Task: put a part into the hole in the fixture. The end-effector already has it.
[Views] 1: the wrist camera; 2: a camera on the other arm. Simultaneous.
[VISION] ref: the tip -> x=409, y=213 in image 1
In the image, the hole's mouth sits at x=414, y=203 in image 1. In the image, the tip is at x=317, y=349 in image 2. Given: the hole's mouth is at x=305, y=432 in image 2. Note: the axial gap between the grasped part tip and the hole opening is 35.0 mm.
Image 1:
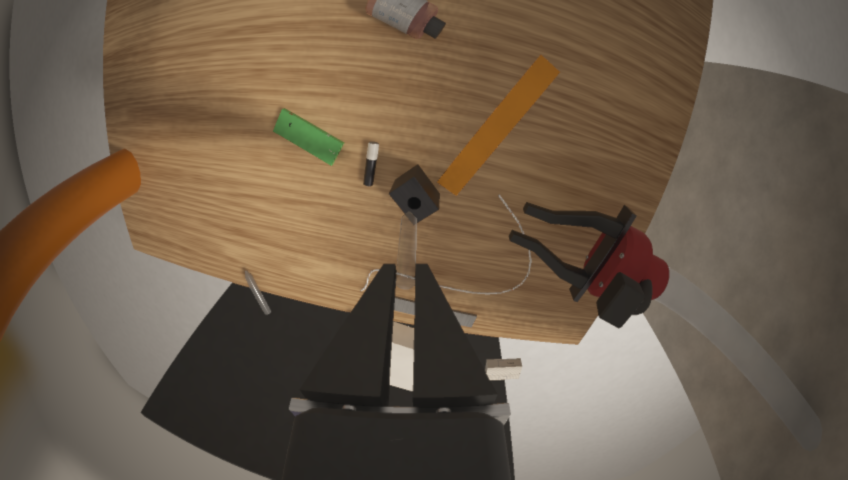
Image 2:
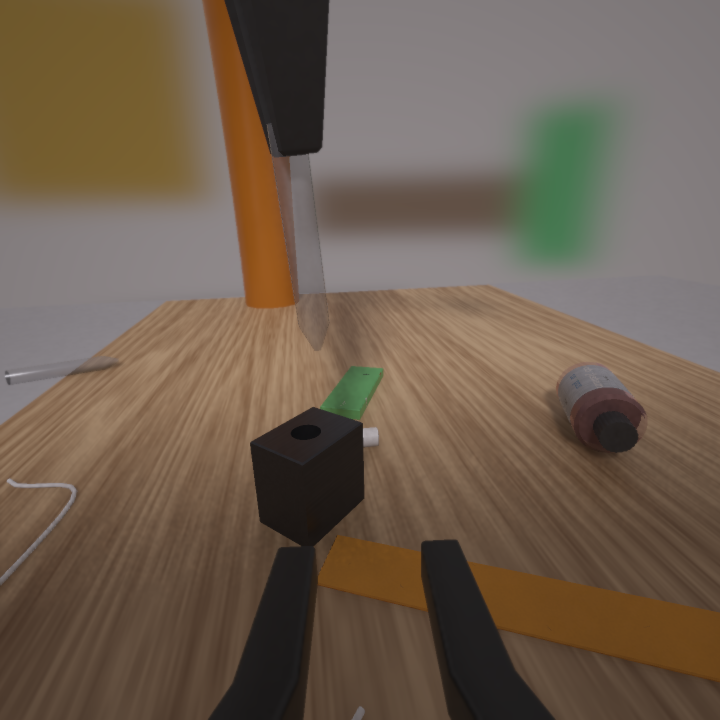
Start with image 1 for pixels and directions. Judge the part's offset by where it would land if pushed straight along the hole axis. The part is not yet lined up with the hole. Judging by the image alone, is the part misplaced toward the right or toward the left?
Toward the left

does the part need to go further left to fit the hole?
no

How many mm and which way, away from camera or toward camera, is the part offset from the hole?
7 mm toward the camera.

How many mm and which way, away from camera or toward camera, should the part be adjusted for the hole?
7 mm away from the camera.

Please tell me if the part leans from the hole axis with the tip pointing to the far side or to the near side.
near side

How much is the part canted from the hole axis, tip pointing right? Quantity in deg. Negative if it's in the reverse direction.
-5
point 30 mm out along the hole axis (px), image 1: x=410, y=218
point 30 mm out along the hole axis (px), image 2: x=300, y=364
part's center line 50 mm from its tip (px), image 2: x=298, y=215
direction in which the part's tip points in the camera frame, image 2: [0.08, 0.90, 0.43]
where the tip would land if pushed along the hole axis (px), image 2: x=322, y=428
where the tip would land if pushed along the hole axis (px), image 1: x=413, y=195

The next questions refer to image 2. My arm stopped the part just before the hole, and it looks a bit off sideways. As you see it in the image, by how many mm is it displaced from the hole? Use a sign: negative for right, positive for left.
-7 mm

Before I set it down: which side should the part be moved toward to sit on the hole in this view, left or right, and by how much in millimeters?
Left, 7 millimeters

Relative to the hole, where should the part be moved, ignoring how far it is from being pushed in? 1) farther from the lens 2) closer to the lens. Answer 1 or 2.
2

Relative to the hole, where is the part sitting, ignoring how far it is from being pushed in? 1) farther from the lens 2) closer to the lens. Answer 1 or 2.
1
